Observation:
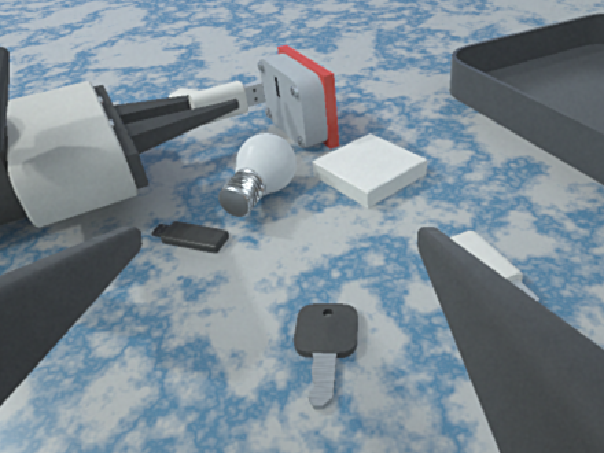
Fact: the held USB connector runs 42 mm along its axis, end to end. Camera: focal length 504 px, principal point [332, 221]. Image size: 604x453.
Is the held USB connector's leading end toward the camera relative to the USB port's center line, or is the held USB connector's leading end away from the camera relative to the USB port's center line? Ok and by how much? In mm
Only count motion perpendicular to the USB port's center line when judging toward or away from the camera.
Unclear from this view: somewhere between 7.0 mm toward and 3.0 mm away. A closer look or another angle would help.

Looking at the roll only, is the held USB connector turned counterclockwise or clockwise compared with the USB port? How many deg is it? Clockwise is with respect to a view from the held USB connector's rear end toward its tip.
Unclear from this view: probably between 27° clockwise and 4° counterclockwise. A closer look or another angle would help.

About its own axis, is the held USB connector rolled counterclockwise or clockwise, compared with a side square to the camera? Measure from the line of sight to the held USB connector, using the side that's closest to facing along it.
Clockwise

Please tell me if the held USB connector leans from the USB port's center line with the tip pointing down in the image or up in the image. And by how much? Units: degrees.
0°

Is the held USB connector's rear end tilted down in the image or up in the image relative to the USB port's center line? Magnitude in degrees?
0°
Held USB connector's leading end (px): [262, 91]
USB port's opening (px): [277, 87]
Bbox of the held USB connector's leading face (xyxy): [259, 80, 265, 102]
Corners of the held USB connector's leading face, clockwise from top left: [259, 80], [262, 82], [265, 102], [262, 99]
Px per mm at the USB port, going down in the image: 1.8
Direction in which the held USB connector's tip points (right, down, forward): [0.87, -0.35, 0.35]
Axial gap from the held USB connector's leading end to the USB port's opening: 9.2 mm
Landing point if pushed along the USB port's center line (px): [277, 87]
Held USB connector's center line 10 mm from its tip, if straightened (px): [246, 95]
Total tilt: 0°
